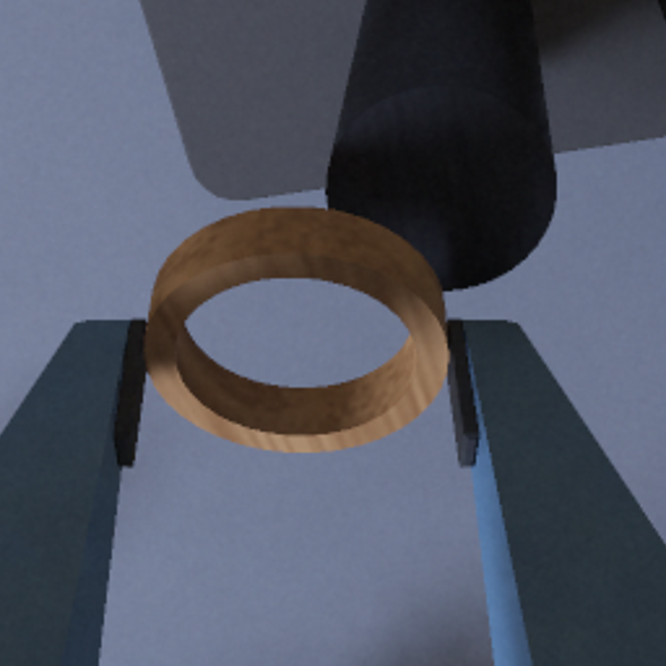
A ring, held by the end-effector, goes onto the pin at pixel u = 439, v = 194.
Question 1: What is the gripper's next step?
Swing the ring's back end 6° to the left and 13° nearer to the camera, pivoting on its leading end. Move the ring 13.9 mm to the right and 15.4 mm nearer to the camera. Then push it straight on.
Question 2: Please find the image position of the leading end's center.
[298, 313]
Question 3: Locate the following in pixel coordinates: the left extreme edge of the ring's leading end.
[152, 304]
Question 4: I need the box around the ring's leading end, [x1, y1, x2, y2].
[151, 205, 444, 404]
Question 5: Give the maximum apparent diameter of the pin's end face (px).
231 px
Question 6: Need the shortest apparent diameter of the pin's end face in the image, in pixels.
204 px
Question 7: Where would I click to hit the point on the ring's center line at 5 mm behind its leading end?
[296, 346]
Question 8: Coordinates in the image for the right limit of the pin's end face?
[554, 209]
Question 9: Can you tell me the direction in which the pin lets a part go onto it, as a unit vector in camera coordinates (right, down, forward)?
[0.12, -0.55, 0.83]
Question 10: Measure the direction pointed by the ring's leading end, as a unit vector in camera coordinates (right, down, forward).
[0.04, -0.73, 0.68]
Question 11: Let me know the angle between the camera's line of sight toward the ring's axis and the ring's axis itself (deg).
47°
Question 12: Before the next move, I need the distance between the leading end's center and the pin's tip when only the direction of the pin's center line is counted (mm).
4.2 mm
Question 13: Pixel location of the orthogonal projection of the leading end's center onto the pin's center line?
[439, 212]
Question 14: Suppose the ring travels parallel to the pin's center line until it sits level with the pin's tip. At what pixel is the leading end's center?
[302, 294]
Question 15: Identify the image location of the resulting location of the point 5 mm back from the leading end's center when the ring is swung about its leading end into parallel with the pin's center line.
[292, 338]
